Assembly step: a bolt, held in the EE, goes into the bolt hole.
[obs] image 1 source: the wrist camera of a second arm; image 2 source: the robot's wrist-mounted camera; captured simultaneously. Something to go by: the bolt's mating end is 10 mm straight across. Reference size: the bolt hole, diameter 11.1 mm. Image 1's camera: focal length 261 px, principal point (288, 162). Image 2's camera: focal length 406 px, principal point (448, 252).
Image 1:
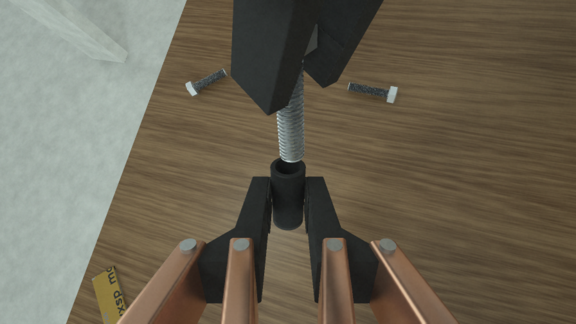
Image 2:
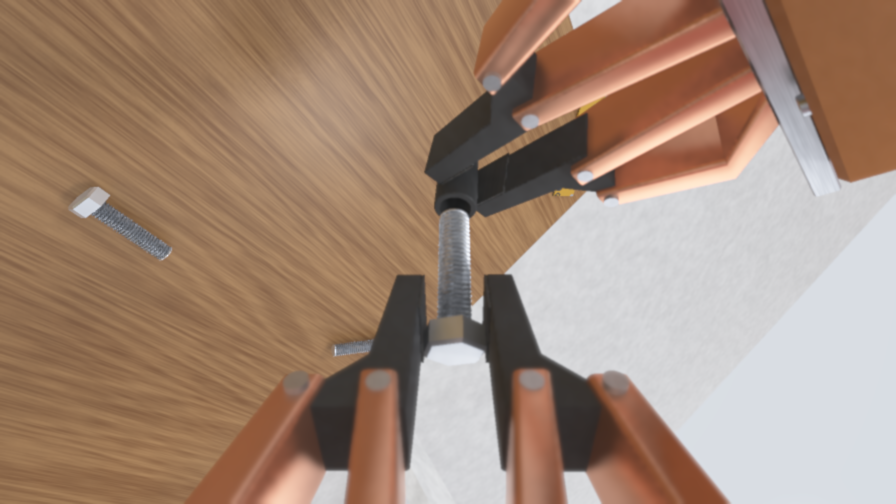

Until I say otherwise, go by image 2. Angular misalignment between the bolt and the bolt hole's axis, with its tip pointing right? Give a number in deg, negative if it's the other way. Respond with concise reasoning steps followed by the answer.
Tip at (454, 218)
30 mm back along its center line: (454, 296)
If it were straight, that would be at (448, 296)
The difference has a component of 6.4 px right
At about 3.46 px/mm, that's 6.4 / 3.46 = 1.8 mm
Its rear end leans asin(1.8 / 30) = 3° that way, so its tip points left
So: -3
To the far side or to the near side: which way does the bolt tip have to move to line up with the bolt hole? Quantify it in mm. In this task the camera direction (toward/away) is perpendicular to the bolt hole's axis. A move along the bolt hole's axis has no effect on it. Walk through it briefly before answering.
Image 2: tip at (454, 218), bolt hole at (455, 208)
Image 1: tip at (292, 155), bolt hole at (287, 166)
Let g be the gap along the axis, d the offset away from image 2's camera, and s the offset to the right in image 2
s ≈ -0.1 mm
In image 2 it looks 3.3 mm out along the axis: 0.73 g + 0.68 d = 3.3
In image 1 it looks 1.7 mm across the axis (right is positive): -0.66 d - 0.75 s = 1.7
Solving: g = 6.8 mm, d = -2.5 mm
So: far side, 2.5 mm
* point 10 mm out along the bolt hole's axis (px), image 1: (287, 146)
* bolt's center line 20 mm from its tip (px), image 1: (290, 110)
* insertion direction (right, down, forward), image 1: [0.00, 0.80, 0.60]
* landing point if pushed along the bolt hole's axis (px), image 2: (455, 203)
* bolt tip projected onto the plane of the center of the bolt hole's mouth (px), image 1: (292, 168)
